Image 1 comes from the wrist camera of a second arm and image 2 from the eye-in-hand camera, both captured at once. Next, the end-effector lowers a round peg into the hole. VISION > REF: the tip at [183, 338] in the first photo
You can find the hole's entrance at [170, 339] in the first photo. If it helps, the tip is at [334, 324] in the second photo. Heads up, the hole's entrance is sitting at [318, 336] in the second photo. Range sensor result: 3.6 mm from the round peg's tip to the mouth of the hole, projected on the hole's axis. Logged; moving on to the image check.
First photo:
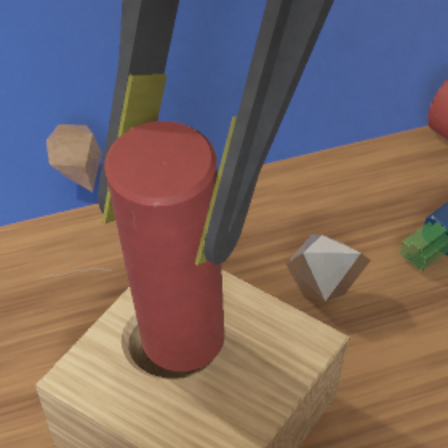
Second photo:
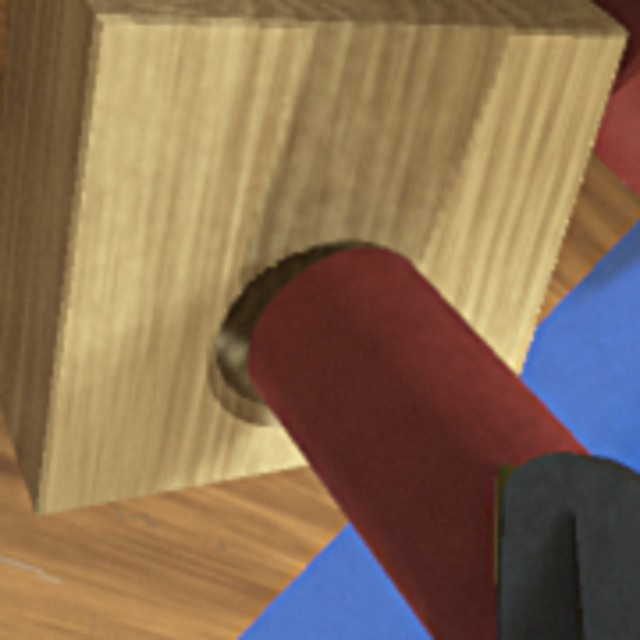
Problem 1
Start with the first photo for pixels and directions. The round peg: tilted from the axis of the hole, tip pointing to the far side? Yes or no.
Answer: Yes
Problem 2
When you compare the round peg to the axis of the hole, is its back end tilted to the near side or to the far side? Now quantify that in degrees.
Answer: 4° to the near side
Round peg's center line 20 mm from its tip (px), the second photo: [417, 426]
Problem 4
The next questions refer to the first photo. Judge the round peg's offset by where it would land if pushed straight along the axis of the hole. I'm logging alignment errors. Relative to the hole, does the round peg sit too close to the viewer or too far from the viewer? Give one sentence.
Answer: It sits too close to the viewer.
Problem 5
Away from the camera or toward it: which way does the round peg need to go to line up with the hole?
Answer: away
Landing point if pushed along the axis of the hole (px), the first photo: [183, 346]
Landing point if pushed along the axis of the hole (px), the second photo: [323, 307]
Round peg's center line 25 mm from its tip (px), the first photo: [176, 282]
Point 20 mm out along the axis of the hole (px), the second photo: [385, 438]
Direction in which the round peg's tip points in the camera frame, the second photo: [-0.58, -0.50, 0.65]
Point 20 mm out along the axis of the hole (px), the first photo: [167, 293]
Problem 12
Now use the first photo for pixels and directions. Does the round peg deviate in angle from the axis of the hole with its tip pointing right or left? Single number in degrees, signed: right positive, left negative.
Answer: +3
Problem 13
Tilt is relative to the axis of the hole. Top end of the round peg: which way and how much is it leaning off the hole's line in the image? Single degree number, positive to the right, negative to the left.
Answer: -3°
